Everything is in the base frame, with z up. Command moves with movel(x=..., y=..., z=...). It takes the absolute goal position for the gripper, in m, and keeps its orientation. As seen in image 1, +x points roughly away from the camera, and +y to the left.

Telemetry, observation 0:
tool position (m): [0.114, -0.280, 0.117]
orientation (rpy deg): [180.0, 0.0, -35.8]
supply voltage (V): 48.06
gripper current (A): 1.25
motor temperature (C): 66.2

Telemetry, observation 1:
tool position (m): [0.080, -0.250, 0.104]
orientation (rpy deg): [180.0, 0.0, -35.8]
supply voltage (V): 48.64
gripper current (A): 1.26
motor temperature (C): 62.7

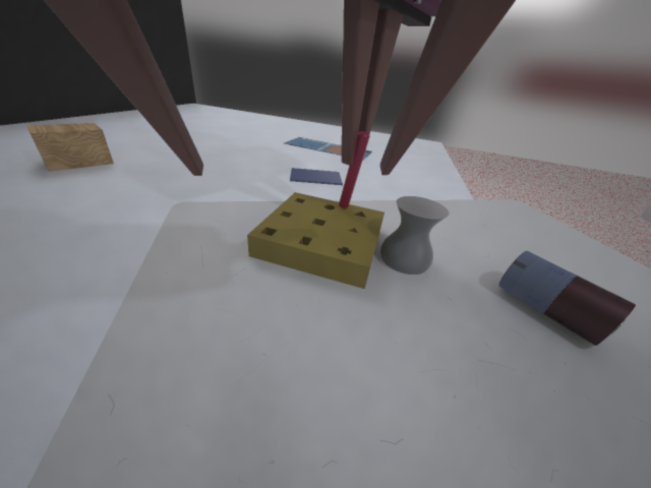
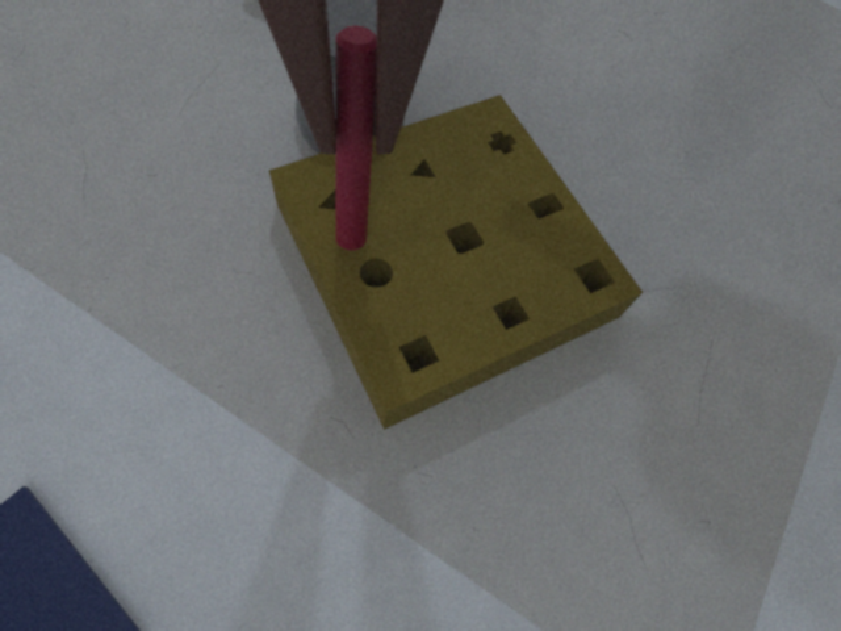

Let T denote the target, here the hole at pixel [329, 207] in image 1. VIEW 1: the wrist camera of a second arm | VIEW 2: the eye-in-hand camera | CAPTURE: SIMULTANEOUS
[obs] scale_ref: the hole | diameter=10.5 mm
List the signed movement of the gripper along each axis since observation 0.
[-0.034, 0.030, -0.013]

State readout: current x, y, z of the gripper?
[0.080, -0.250, 0.104]

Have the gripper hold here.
movel(x=0.080, y=-0.250, z=0.104)
